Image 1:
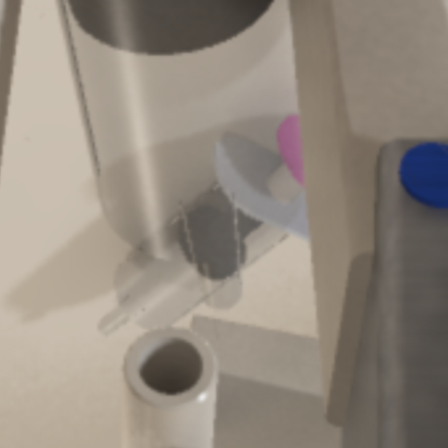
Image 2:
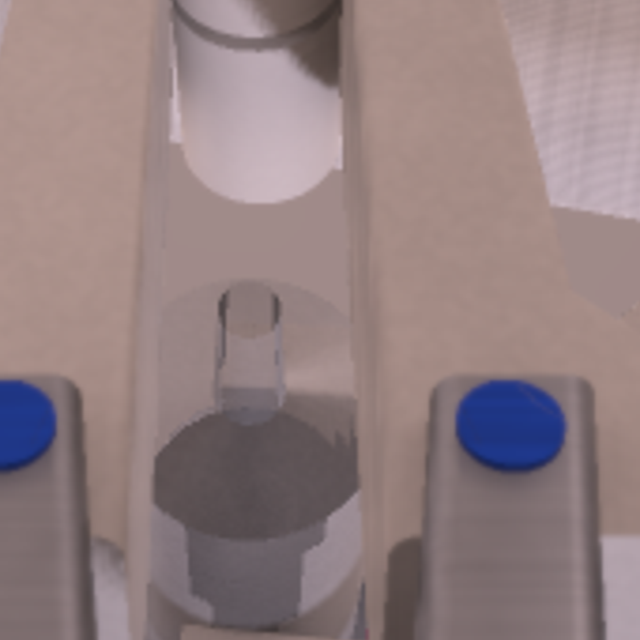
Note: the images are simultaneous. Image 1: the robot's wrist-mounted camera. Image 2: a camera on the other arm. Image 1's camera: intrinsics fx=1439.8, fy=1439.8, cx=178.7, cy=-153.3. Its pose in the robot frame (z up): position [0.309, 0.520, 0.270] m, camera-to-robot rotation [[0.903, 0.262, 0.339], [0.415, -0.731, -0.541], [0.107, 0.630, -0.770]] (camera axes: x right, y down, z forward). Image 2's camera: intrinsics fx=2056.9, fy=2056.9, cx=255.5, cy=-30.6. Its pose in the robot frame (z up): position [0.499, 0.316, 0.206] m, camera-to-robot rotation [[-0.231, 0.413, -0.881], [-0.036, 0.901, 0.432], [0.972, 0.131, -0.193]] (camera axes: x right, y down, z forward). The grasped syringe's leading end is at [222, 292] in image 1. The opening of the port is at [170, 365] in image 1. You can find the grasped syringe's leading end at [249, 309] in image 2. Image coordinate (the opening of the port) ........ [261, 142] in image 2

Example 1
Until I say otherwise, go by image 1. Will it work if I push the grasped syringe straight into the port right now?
No. Swing the grasped syringe's back end 8.3° right and 2.0° to the near side, pivoting on its tip. Move the grasped syringe 5.3 mm left and 0.8 mm to the near side. Then guide it straight in.
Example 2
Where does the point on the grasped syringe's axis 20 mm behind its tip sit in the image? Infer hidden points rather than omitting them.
[202, 165]
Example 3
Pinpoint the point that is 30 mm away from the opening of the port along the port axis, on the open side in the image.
[177, 193]
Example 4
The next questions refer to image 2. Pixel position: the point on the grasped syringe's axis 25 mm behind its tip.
[249, 434]
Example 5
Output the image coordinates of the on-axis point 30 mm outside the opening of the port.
[269, 368]
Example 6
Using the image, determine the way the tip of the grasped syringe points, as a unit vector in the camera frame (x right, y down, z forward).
[0.00, -0.55, -0.84]
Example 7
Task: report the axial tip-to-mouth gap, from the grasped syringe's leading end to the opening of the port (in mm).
13.0 mm
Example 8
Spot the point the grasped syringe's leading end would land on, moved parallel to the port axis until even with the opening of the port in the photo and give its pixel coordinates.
[244, 204]
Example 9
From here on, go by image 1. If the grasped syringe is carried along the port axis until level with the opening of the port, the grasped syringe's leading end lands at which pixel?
[216, 362]
